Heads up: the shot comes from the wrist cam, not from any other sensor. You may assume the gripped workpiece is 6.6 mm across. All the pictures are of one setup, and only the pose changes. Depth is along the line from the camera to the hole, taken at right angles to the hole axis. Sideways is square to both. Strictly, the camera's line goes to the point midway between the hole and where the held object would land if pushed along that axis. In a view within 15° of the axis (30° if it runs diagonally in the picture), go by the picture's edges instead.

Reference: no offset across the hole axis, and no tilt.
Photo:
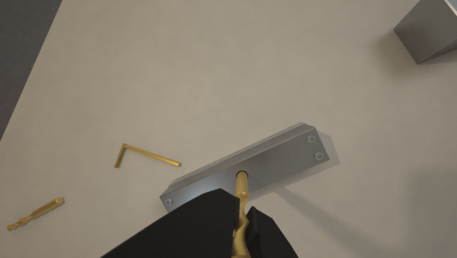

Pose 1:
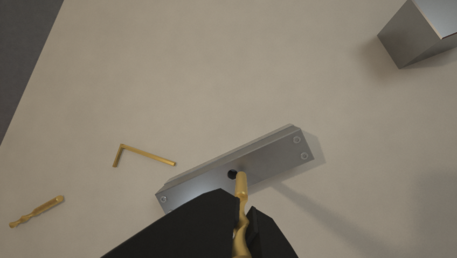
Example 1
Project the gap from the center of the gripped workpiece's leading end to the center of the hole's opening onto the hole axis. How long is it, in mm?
6.6 mm

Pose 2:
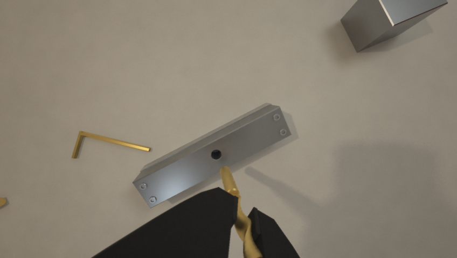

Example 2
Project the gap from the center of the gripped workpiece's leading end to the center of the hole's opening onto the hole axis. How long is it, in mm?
10.3 mm

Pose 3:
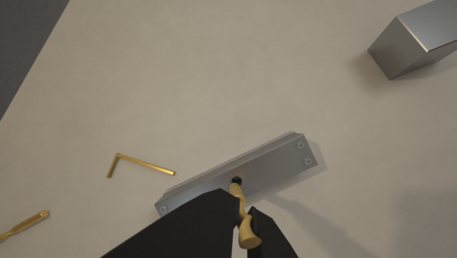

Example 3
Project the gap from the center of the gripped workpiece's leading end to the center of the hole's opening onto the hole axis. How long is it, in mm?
4.6 mm

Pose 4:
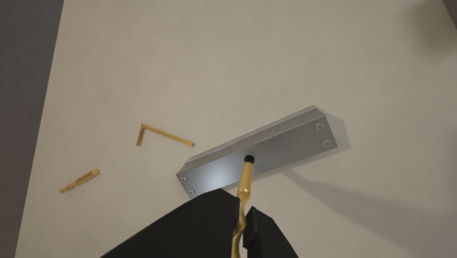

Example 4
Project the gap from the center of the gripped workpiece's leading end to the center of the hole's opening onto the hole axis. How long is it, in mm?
9.0 mm

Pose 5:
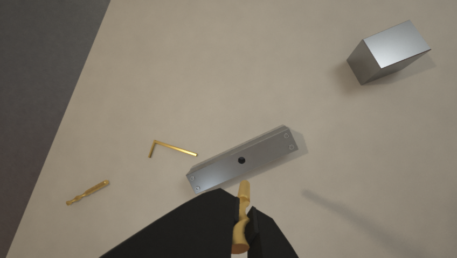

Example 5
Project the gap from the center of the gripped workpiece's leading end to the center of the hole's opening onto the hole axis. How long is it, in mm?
Can't tell exactly at this size: roughly 43 to 62 mm. A closer look would settle it.

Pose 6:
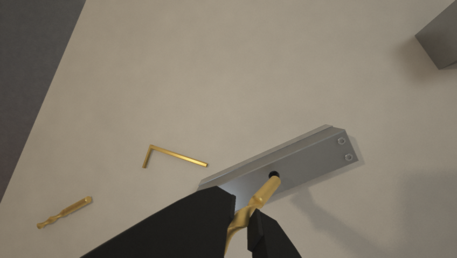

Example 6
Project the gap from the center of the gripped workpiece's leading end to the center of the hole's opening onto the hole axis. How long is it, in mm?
12.2 mm

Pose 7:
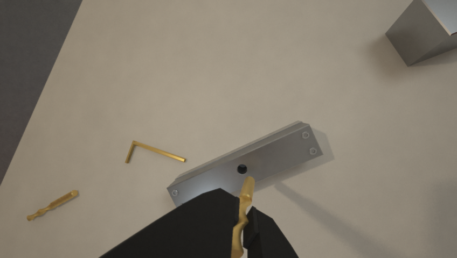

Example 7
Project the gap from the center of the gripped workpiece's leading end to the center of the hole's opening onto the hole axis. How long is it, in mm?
10.8 mm
